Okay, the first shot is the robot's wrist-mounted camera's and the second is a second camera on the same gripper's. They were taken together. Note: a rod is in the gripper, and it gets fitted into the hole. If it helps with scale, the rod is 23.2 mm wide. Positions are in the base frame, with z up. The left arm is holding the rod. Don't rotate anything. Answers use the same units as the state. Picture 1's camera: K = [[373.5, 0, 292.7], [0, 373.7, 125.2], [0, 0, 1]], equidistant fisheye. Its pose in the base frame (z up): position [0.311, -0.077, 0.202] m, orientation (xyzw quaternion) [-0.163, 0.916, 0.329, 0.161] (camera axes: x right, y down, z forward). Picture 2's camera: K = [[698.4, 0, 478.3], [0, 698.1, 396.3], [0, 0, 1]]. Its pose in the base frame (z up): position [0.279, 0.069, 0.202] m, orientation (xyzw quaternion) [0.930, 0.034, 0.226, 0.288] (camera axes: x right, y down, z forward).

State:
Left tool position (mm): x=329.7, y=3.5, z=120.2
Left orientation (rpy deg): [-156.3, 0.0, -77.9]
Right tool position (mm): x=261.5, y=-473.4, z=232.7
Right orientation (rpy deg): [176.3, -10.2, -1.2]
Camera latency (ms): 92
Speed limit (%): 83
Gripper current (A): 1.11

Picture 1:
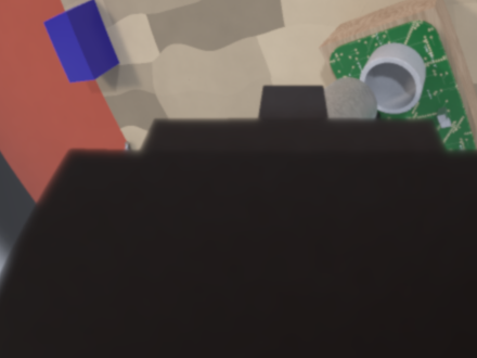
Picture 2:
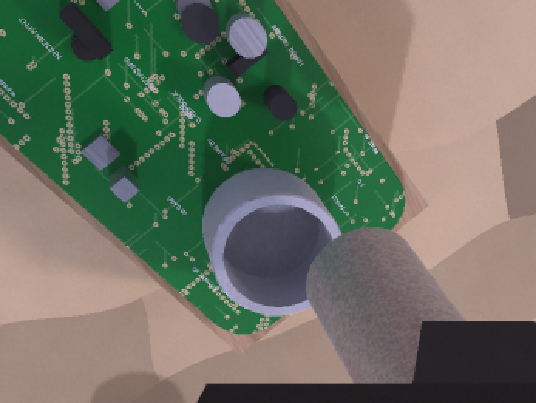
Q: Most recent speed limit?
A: 83%
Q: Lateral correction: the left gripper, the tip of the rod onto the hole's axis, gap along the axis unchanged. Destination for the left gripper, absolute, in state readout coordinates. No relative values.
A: x=317.5, y=-0.7, z=120.2
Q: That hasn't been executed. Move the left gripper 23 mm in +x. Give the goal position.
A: x=352.7, y=3.5, z=120.2
